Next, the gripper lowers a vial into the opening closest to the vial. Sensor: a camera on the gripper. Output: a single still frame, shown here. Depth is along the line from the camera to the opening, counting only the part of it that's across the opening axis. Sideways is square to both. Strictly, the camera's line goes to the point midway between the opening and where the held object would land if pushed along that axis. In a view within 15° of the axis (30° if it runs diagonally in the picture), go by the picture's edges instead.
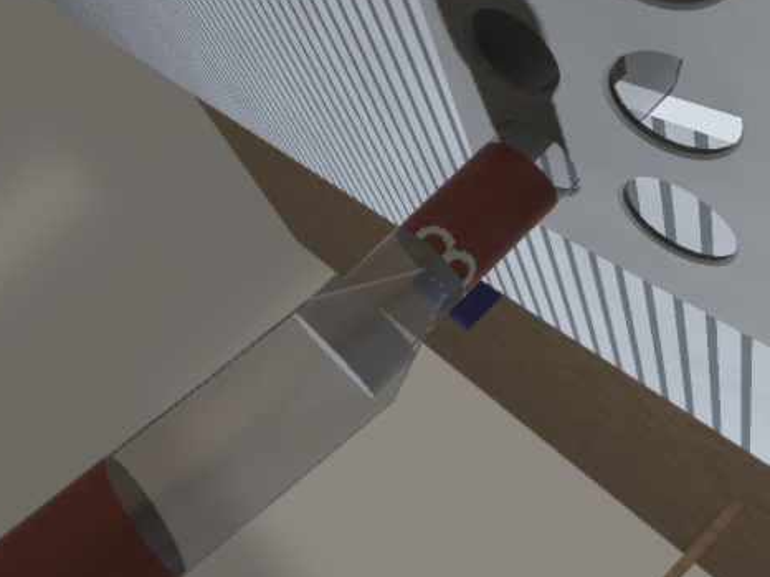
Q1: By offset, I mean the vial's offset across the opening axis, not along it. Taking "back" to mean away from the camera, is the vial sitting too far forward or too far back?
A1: too far back

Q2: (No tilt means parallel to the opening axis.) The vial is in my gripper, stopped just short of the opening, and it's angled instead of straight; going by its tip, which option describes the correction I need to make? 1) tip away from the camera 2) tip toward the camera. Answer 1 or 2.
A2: 2

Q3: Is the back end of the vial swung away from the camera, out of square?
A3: No

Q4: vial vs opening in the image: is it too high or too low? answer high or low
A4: high

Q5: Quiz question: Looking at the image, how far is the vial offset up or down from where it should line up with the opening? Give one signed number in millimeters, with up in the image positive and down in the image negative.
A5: +5 mm

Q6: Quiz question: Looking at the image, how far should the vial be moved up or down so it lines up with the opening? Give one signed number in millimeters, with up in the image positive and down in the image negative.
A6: -5 mm

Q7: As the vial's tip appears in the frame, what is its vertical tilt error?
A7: Tip tilted down
